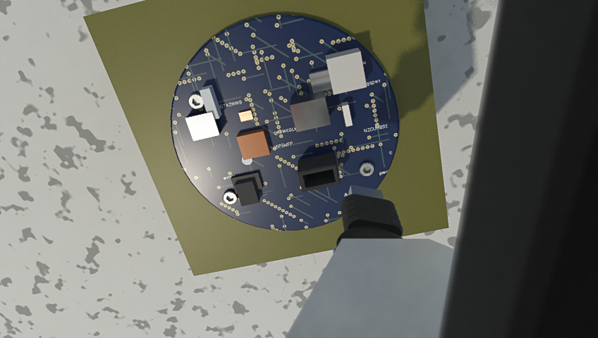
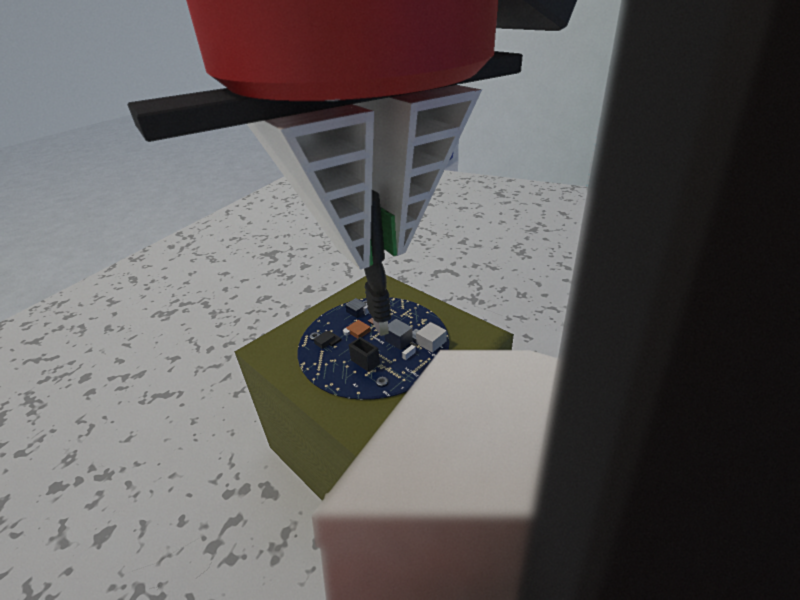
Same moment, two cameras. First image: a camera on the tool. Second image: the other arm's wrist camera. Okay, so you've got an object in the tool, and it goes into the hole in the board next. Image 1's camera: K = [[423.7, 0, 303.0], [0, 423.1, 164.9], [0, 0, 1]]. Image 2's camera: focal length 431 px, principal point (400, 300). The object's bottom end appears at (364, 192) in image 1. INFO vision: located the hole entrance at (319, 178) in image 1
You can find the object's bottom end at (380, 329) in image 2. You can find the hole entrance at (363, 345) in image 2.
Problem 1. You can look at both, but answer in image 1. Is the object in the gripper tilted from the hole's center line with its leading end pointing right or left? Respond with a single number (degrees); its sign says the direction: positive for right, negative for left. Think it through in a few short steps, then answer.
Leading end at (364, 192)
20 mm back along its center line: (373, 232)
If it were straight, that would be at (374, 232)
The difference has a component of 0.8 px left
At about 4.22 px/mm, that's 0.8 / 4.22 = 0.2 mm
Its back end leans asin(0.2 / 20) = 1° that way, so its leading end points right
=> 1
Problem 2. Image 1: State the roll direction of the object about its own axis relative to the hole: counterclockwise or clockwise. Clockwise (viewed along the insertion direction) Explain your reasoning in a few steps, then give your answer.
Across its leading end, its midline runs from (349, 190) to (378, 195)
Matched to the hole, that would run from (349, 195) to (379, 189)
So it's rolled about 24° clockwise
=> Clockwise
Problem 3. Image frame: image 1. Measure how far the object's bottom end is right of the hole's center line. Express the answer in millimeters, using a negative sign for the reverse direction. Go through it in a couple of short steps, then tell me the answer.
Leading end at (364, 192), hole at (319, 178)
Gap along the axis ≈ 16.3 mm
Pushed straight in, it lands at (358, 168)
Its miss has a component of 40.0 px right
Scale that way ≈ 3.15 px/mm
Offset = 40.0 / 3.15 = 12.7 mm
=> 12.7
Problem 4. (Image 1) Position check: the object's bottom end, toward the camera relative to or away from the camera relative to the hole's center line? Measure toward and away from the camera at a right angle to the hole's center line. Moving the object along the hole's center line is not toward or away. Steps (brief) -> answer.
Image 1: leading end at (364, 192), hole at (319, 178)
Image 2: leading end at (380, 329), hole at (363, 345)
Let g be the gap along the axis, d the offset away from image 1's camera, and s the offset to the right in image 1
s ≈ 12.7 mm
In image 1 it looks 4.7 mm out along the axis: 0.44 g + 0.89 d - 0.09 s = 4.7
In image 2 it looks 5.9 mm out along the axis: 0.75 g - 0.37 d - 0.54 s = 5.9
Solving: g = 16.3 mm, d = -1.5 mm
=> Toward
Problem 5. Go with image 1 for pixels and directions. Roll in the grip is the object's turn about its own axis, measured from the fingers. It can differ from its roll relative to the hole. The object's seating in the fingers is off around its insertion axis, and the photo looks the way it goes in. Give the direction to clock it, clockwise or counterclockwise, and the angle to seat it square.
counterclockwise, 11°
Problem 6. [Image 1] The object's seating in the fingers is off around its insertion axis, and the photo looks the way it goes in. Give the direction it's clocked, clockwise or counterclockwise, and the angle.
clockwise, 11°
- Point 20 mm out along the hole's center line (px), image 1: (320, 210)
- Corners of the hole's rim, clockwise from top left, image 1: (302, 175), (332, 169), (335, 181), (305, 188)
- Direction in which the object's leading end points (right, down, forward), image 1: [0.02, -0.41, 0.91]
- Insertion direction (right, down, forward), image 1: [0.01, -0.41, 0.91]
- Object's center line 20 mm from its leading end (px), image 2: (376, 289)
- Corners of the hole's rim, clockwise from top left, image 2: (352, 344), (359, 338), (374, 347), (366, 353)
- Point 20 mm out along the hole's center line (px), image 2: (358, 311)
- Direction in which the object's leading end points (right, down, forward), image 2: [0.06, 0.82, 0.57]
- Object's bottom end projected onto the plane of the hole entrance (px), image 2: (383, 357)
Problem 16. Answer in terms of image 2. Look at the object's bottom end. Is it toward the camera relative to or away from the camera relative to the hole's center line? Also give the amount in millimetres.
Toward, 9.5 mm
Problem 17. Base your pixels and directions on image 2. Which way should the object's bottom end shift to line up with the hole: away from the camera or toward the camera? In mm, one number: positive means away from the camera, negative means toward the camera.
9.5
